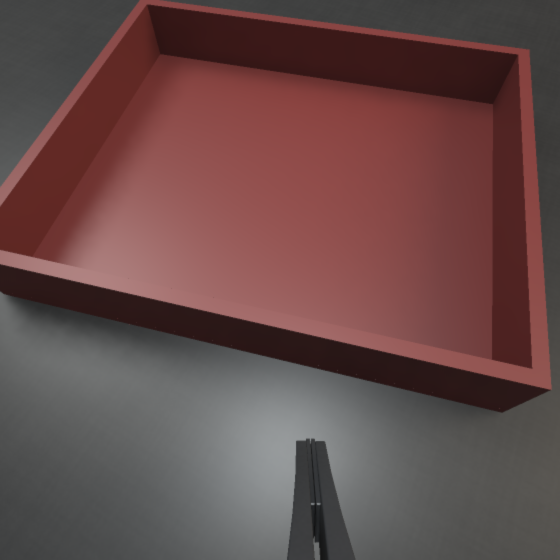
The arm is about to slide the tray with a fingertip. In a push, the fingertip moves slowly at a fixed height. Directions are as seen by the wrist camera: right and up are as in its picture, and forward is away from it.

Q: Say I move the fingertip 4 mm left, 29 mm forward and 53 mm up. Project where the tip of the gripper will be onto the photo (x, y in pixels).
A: (291, 247)

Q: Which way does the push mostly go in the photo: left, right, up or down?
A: up

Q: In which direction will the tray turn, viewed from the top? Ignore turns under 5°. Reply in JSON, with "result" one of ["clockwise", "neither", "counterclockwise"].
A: {"result": "neither"}

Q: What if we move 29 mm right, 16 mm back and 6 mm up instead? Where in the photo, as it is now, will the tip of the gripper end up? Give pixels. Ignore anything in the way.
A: (459, 459)

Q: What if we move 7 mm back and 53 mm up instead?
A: (311, 234)

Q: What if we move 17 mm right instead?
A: (381, 454)

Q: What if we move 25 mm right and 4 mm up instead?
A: (411, 437)

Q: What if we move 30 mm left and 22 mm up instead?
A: (185, 362)
